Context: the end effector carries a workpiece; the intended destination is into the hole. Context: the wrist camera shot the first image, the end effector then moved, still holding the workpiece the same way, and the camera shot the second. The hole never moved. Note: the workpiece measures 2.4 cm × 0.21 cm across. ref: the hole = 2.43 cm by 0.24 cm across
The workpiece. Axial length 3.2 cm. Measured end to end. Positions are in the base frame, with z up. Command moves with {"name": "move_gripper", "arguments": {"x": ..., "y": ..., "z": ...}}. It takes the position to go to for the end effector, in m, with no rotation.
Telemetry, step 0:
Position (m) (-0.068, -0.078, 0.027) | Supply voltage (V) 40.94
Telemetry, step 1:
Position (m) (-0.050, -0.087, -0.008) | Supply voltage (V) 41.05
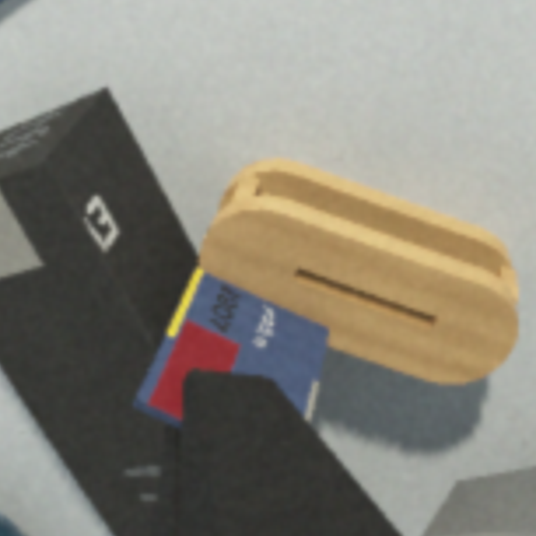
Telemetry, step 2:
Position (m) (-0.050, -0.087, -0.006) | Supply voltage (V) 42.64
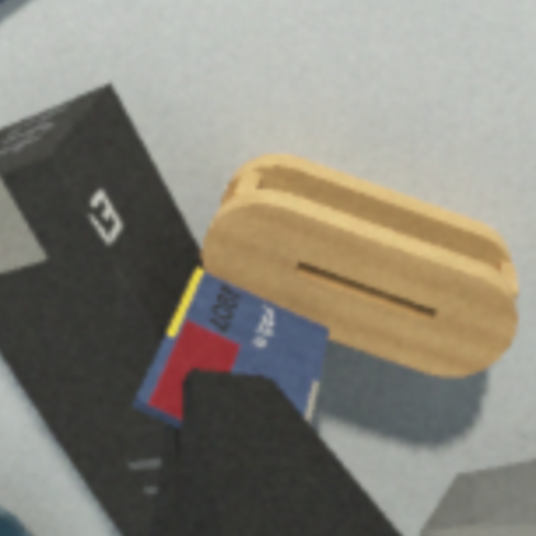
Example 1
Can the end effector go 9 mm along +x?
{"name": "move_gripper", "arguments": {"x": -0.041, "y": -0.087, "z": -0.006}}
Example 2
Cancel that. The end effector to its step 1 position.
{"name": "move_gripper", "arguments": {"x": -0.050, "y": -0.087, "z": -0.008}}
